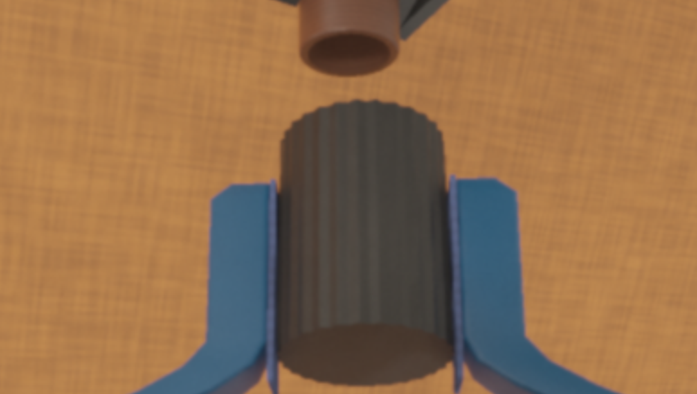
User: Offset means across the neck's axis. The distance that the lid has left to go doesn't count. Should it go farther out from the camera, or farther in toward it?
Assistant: Farther in toward the camera, 5.6 mm.
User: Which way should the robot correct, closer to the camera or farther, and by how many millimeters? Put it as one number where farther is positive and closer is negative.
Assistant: -5.6 mm
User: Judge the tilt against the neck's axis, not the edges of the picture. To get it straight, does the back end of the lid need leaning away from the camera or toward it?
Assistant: Away from the camera
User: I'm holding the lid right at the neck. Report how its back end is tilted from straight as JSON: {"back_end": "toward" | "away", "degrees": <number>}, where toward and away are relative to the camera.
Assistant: {"back_end": "toward", "degrees": 9}
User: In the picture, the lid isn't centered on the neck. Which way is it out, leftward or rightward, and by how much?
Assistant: Rightward, 1.3 mm
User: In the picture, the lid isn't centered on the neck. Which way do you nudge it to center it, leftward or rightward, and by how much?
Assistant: Leftward, 1.3 mm
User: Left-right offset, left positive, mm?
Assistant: -1.3 mm
